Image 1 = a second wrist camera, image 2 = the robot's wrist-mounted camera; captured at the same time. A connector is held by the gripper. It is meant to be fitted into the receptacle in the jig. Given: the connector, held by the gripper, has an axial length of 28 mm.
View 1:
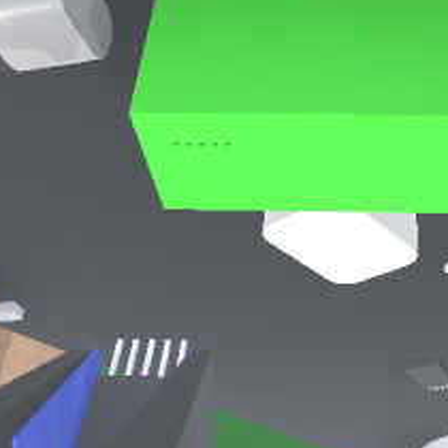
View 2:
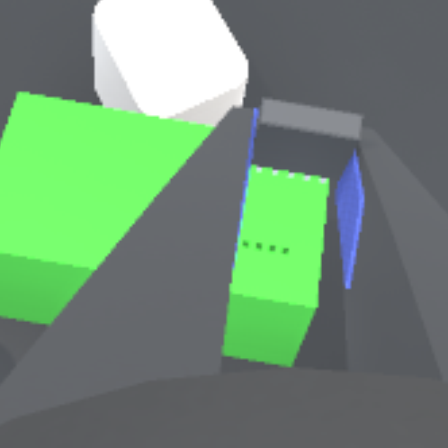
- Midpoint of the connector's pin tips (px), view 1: [152, 340]
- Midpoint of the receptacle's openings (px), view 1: [201, 144]
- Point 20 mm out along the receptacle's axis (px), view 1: [187, 231]
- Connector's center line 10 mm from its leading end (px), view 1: [139, 396]
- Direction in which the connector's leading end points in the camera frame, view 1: [0.04, -0.72, 0.69]
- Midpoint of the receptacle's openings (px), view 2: [259, 246]
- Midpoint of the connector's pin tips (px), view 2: [290, 175]
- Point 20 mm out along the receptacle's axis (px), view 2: [271, 200]
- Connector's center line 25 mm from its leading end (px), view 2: [309, 124]
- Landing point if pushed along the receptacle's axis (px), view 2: [258, 282]
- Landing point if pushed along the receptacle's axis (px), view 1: [191, 122]
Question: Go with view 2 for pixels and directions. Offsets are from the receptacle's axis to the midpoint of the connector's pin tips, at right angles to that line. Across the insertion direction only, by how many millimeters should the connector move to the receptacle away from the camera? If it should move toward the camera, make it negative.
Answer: +6.4 mm
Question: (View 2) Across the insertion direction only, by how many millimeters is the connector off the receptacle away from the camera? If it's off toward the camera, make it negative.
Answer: -6.4 mm
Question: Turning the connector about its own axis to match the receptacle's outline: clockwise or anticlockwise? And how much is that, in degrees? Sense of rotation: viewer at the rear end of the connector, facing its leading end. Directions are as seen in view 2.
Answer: 0 degrees
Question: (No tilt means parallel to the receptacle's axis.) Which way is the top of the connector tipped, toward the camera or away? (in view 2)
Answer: toward
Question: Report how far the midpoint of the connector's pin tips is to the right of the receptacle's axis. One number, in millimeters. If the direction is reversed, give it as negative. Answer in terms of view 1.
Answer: -2.7
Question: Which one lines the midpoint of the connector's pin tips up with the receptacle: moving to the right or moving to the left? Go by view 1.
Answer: Right
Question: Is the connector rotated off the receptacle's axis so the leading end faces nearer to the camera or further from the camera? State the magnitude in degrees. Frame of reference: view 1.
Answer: Further, 10 degrees
